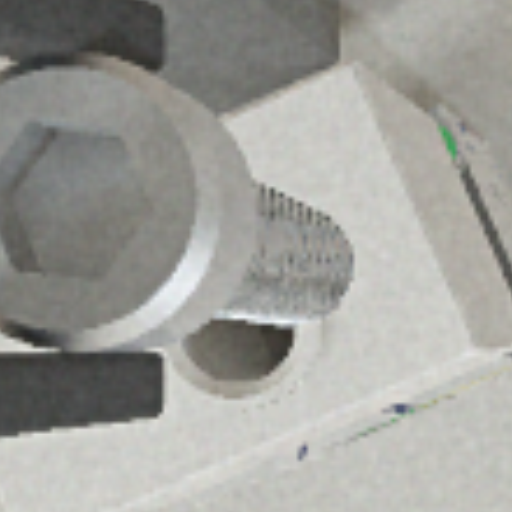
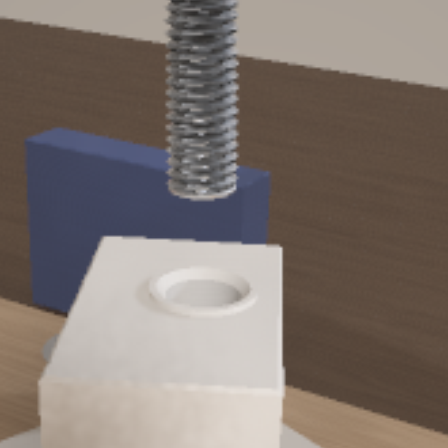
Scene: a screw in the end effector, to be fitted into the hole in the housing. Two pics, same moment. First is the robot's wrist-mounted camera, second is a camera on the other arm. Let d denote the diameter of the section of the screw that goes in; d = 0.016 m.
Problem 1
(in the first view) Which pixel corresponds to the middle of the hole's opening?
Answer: (233, 324)
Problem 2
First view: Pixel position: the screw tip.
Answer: (295, 266)
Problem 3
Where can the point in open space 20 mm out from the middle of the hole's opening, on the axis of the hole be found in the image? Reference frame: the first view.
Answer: (193, 325)
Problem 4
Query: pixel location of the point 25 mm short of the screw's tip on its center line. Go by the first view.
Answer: (248, 252)
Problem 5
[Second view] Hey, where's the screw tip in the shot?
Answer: (202, 189)
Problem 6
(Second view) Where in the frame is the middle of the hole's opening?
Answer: (203, 286)
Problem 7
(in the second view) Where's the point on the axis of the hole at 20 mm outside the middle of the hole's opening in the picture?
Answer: (206, 200)
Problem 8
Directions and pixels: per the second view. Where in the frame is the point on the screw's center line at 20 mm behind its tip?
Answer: (202, 101)
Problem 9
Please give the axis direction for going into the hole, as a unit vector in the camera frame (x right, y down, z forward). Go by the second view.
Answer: [-0.05, 0.91, 0.42]
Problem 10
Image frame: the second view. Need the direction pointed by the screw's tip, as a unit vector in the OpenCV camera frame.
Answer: [-0.02, 0.92, 0.40]
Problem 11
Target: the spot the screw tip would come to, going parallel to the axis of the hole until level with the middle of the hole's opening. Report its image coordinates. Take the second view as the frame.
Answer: (200, 259)
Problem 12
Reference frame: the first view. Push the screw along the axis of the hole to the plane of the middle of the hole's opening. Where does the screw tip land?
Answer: (323, 270)
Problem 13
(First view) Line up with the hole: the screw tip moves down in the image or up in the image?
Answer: Down
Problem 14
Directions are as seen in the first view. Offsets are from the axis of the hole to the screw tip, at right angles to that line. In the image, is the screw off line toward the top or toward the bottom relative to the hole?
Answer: Toward the top
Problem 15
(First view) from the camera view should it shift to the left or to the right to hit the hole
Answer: to the left
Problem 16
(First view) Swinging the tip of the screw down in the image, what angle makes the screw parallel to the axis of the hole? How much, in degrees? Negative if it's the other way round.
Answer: -2
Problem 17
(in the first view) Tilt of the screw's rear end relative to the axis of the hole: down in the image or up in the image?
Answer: Up
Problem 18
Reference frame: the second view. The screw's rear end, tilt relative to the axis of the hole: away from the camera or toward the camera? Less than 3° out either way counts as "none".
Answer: none
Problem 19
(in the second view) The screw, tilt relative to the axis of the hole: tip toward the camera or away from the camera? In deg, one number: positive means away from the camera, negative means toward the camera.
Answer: -1
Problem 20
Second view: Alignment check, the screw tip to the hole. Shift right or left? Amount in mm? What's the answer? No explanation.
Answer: 1 mm right
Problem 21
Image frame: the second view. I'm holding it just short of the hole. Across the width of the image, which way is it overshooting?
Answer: To the left.
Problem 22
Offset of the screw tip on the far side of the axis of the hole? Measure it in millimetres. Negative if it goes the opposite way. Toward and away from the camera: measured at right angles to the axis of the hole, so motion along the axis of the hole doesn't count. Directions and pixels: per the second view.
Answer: 15
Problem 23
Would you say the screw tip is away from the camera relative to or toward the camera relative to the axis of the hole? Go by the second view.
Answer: Away
